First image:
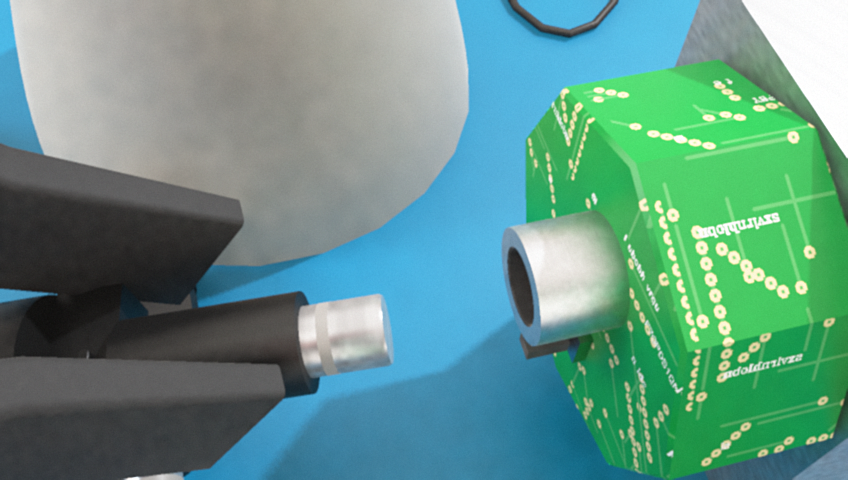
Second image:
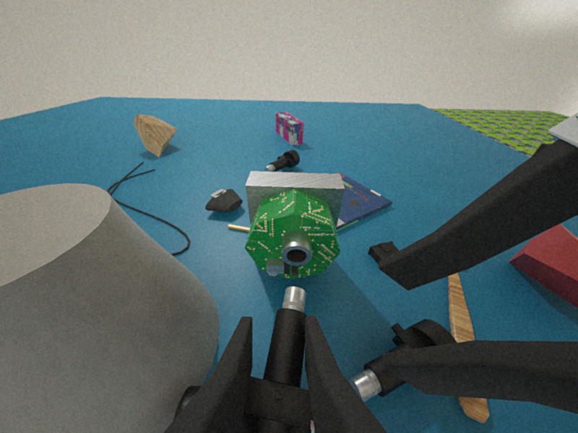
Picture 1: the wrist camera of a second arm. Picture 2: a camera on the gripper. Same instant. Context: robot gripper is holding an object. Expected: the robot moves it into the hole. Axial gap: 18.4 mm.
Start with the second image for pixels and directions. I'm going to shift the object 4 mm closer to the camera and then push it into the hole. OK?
No. Tilt the object's rear end 8° right and 8° closer to the camera, pivoting on its tip. Then make that move, and slide it straight in.

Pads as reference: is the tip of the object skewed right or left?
Right
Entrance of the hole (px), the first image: (520, 286)
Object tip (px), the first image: (387, 329)
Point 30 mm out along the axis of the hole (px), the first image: (299, 334)
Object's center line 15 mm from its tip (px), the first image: (279, 346)
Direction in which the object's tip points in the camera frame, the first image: [0.99, -0.16, -0.05]
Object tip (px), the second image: (295, 291)
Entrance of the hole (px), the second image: (296, 256)
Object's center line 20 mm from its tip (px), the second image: (288, 336)
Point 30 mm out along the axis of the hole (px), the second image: (295, 309)
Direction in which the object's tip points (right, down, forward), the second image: [0.19, -0.71, 0.67]
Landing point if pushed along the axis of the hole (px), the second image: (296, 261)
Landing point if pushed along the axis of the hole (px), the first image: (516, 301)

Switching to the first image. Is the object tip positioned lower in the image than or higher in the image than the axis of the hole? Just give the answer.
Lower
